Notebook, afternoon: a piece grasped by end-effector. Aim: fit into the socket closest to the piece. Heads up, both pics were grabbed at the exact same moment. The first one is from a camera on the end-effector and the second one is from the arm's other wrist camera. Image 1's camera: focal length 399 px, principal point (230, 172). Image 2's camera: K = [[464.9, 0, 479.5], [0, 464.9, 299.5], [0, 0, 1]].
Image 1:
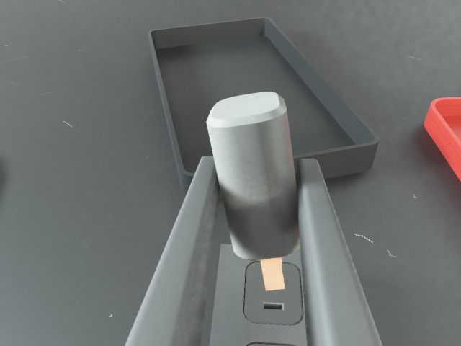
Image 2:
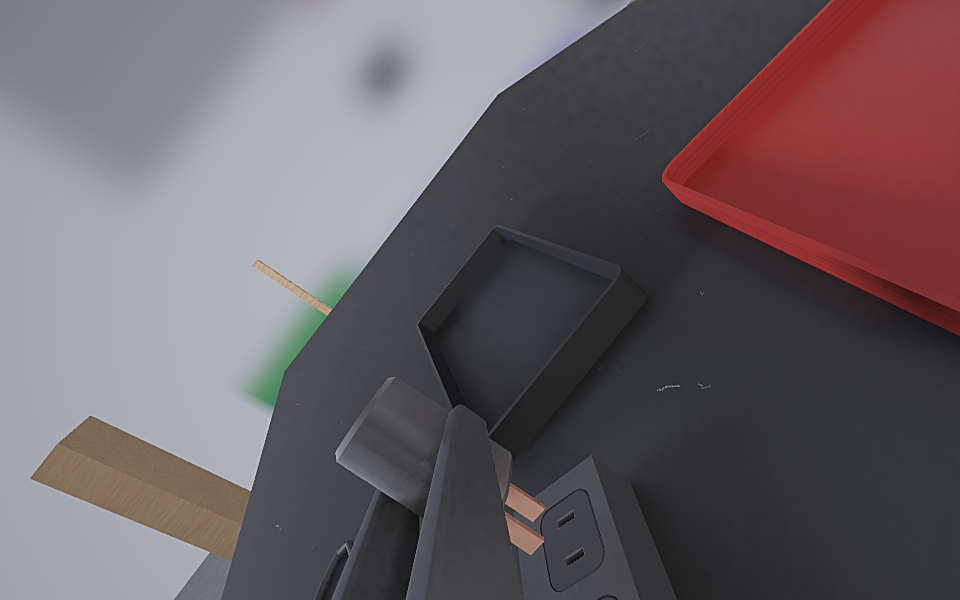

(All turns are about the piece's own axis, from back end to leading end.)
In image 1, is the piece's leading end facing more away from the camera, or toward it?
Away
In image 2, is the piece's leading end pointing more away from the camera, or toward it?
Away
